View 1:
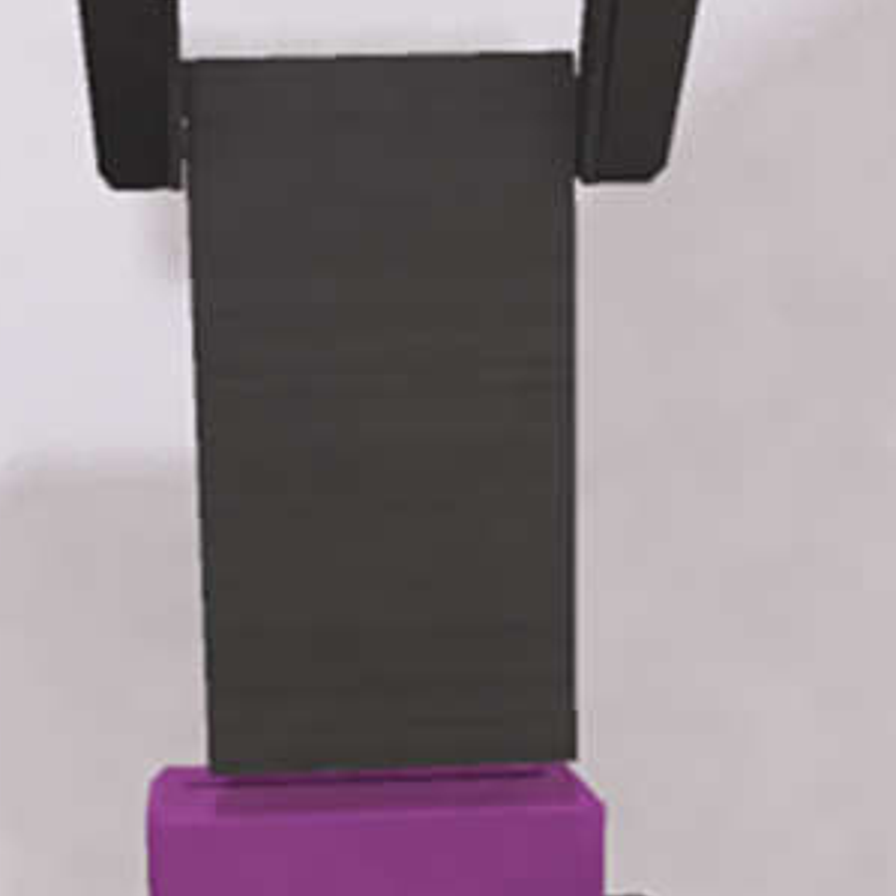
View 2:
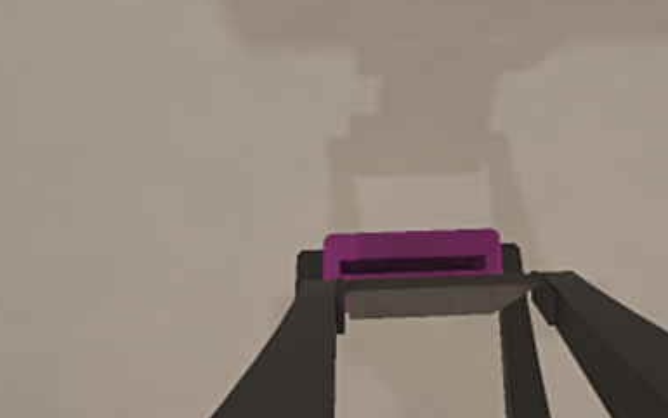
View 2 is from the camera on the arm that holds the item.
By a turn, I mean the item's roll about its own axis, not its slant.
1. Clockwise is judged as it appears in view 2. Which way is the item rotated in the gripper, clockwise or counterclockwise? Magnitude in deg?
0 deg
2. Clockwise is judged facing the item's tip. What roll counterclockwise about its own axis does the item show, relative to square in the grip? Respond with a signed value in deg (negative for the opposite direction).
0
